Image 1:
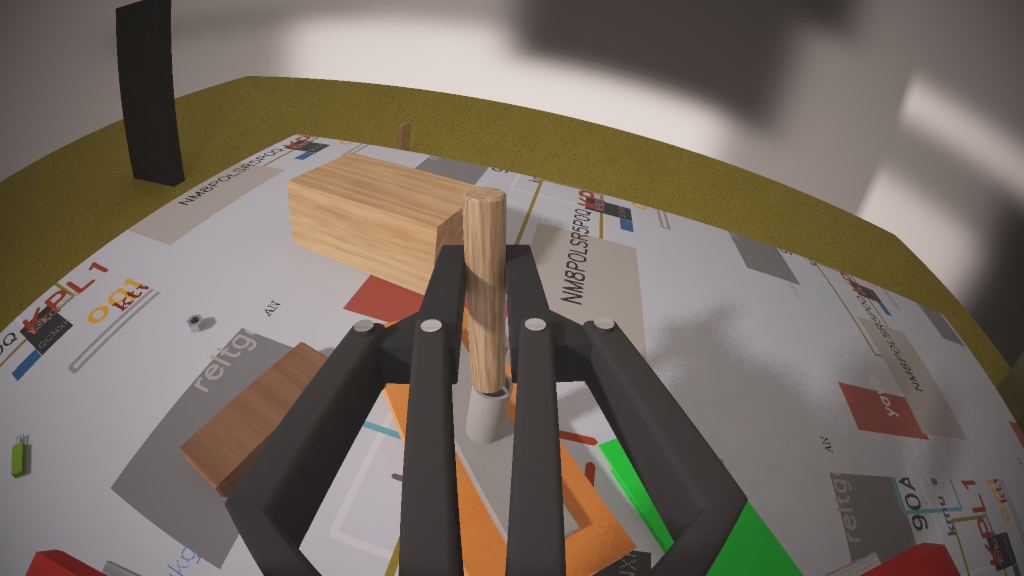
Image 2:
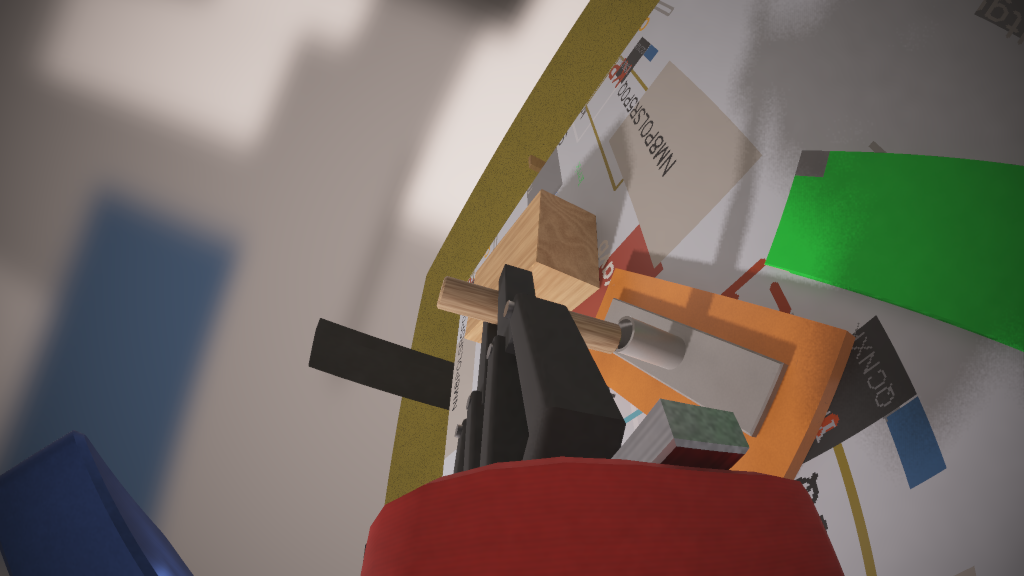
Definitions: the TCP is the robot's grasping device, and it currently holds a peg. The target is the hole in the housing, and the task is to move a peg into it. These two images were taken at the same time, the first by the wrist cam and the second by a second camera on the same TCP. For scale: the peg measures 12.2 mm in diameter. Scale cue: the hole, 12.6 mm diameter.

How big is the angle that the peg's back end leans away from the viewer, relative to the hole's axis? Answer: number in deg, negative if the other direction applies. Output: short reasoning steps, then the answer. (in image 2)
If it were straight, the peg would be seen about 55° from end-on
It's seen about 64° from end-on
Its back end leans 64 - 55 = 9° away from the viewer, so its leading end points toward the viewer
Answer: +9
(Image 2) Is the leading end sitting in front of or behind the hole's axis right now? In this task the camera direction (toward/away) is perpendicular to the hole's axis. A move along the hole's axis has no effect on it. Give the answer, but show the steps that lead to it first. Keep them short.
Image 2: leading end at (614, 339), hole at (622, 333)
Image 1: leading end at (488, 382), hole at (493, 384)
Let g be the gap along the axis, d the offset away from image 2's camera, and s the offset downward in image 2
s ≈ 3.1 mm
In image 2 it looks 2.1 mm out along the axis: 0.82 g + 0.58 d - 0.01 s = 2.1
In image 1 it looks -1.8 mm across the axis (right is positive): -0.64 d - 0.77 s = -1.8
Solving: g = 3.2 mm, d = -0.9 mm
Answer: in front
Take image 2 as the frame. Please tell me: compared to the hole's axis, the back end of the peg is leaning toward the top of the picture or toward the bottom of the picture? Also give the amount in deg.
down, 5 deg
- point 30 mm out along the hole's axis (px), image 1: (505, 323)
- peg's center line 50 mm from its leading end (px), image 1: (485, 257)
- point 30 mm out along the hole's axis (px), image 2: (560, 310)
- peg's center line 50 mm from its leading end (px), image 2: (493, 306)
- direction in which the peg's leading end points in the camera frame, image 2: [0.95, 0.27, 0.18]
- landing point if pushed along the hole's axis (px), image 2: (620, 341)
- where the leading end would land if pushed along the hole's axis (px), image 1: (487, 388)
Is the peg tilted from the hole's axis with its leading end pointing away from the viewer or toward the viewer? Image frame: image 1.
toward
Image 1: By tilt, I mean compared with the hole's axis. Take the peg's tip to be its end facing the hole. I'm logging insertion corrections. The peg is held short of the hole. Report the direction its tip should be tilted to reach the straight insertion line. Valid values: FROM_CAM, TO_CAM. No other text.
FROM_CAM
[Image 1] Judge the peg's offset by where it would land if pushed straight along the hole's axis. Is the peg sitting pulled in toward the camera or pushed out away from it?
Pulled in toward the camera, 2.7 mm.
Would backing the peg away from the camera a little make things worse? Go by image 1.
No
